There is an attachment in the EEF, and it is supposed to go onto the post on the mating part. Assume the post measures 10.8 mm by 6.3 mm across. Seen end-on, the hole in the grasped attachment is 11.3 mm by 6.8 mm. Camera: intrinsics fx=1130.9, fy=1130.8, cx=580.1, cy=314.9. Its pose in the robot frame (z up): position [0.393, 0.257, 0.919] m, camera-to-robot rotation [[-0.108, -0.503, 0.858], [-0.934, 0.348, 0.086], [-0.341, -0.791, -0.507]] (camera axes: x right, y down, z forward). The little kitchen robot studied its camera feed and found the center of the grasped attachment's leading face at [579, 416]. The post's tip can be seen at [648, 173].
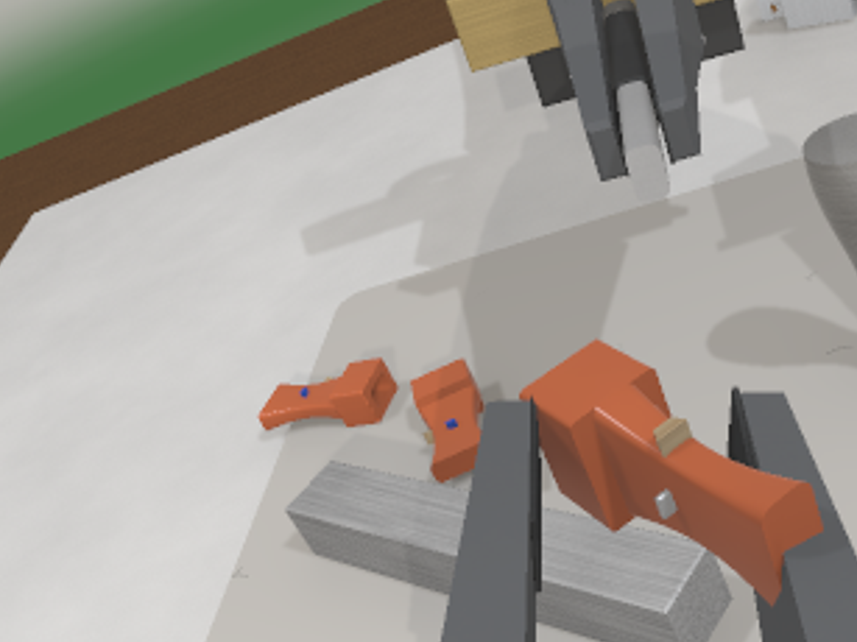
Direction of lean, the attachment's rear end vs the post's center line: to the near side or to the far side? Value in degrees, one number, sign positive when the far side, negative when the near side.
-7.6

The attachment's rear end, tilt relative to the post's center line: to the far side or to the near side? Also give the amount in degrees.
Near side, 7.6°

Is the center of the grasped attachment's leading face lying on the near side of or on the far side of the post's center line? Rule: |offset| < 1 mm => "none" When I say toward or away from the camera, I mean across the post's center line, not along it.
Far side

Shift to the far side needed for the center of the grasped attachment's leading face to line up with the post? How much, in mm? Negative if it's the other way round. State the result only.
-3

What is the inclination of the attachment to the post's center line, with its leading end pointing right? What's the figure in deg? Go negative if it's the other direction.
-33.6
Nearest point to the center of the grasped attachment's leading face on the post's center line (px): [684, 390]
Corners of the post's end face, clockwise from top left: [622, 151], [657, 141], [672, 195], [638, 205]

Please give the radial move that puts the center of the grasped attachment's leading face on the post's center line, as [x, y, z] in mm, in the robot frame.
[-1.3, -13.9, -0.9]
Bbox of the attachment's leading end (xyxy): [515, 335, 636, 495]

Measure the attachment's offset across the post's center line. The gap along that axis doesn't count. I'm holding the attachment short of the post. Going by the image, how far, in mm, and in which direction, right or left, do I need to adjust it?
14 mm, right

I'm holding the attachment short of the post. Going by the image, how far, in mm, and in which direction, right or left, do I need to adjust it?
14 mm, right

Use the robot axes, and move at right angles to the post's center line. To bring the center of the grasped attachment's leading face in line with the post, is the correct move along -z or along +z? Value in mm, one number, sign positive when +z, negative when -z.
-1

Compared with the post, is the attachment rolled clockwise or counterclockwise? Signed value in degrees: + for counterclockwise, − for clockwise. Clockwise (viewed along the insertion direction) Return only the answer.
1.3

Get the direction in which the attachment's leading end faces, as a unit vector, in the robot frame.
[0.87, 0.49, 0.02]

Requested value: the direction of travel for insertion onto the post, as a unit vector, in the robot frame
[1.00, -0.09, -0.01]

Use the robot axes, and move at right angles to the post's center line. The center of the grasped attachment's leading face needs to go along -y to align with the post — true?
Yes

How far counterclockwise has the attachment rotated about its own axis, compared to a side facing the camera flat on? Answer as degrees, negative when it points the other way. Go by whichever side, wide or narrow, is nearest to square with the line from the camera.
-28.3
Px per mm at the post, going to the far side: 5.2
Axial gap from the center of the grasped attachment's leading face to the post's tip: 66 mm

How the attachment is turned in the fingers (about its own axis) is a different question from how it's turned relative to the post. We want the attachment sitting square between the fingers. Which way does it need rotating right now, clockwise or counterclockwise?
It needs rotating clockwise, by 19.6°.

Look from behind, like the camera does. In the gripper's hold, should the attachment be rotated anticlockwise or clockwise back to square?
It should be rotated clockwise by 19.6 degrees.
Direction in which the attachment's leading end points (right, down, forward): [-0.56, -0.28, 0.78]
